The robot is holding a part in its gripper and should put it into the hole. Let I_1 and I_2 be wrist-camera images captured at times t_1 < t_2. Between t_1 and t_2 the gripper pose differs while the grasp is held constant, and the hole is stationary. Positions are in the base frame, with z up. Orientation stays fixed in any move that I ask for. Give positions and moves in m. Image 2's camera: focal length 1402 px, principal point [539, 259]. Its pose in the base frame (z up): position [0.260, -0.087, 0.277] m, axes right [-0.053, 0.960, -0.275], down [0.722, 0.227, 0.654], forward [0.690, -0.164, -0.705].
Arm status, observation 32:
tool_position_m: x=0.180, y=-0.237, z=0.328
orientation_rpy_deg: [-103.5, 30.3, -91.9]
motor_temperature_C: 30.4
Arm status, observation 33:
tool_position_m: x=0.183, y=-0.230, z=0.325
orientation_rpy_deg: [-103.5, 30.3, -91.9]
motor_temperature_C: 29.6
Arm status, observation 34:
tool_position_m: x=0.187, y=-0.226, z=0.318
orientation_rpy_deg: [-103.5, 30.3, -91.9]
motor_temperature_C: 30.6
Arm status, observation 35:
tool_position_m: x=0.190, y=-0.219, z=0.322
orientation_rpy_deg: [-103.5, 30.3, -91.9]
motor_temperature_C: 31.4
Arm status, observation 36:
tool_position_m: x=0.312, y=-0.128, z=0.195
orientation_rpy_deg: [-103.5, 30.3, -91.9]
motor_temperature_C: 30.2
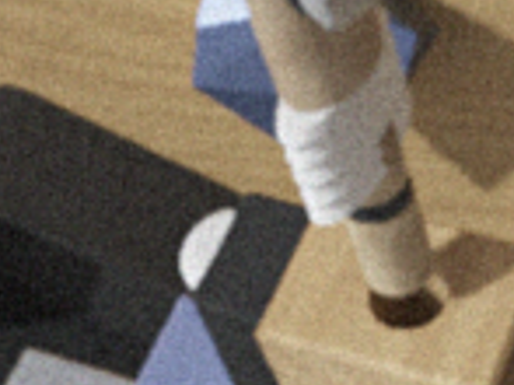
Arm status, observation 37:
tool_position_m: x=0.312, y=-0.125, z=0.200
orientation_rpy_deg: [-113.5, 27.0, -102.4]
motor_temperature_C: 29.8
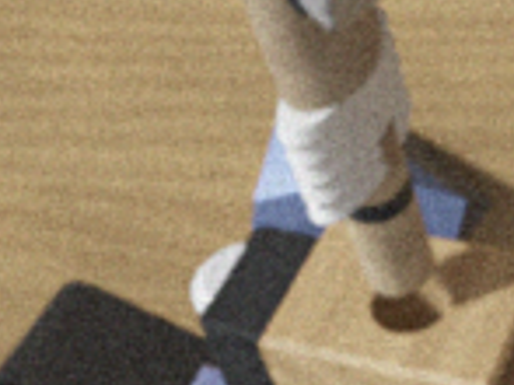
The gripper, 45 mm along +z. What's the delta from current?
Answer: x=0.000, y=0.000, z=0.045

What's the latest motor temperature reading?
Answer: 29.8 C
